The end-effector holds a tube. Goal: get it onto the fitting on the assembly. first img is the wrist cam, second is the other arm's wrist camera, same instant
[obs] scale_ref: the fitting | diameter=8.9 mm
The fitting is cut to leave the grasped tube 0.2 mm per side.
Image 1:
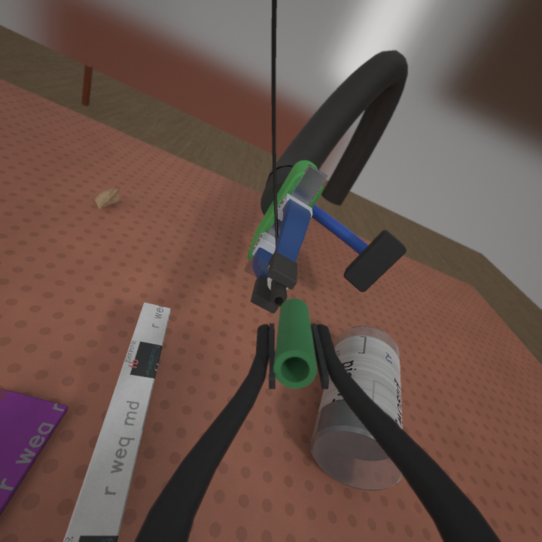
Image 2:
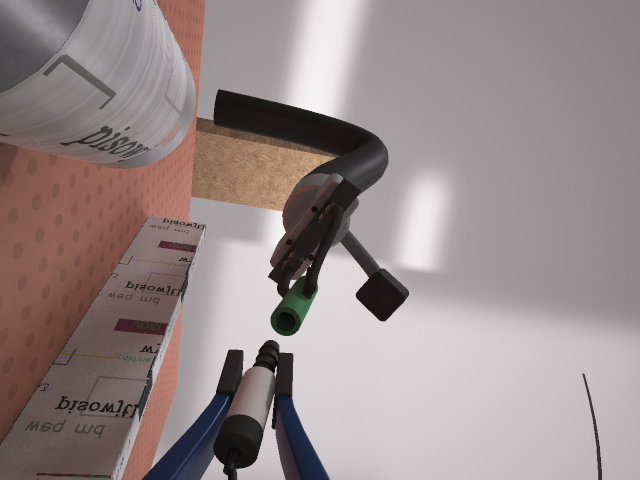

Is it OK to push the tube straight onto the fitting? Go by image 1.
No. Tilt the tube's back end 2.4° right and 8.0° away from the camera, pivoting on its leading end. Move the tube 7.3 mm left and 0.7 mm towards the camera. Then slide it straight on.
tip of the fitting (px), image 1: [278, 300]
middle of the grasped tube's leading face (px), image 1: [294, 311]
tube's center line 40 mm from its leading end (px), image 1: [294, 354]
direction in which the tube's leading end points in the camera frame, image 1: [0.07, -0.24, 0.97]
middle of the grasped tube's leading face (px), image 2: [285, 321]
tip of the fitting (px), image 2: [271, 347]
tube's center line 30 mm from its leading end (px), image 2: [299, 298]
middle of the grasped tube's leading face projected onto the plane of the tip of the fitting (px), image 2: [280, 335]
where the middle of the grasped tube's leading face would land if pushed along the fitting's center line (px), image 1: [293, 301]
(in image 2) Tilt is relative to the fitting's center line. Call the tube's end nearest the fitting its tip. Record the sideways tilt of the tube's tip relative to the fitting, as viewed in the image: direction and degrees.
Left, 6.4°
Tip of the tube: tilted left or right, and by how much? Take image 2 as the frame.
Left by 6.4°
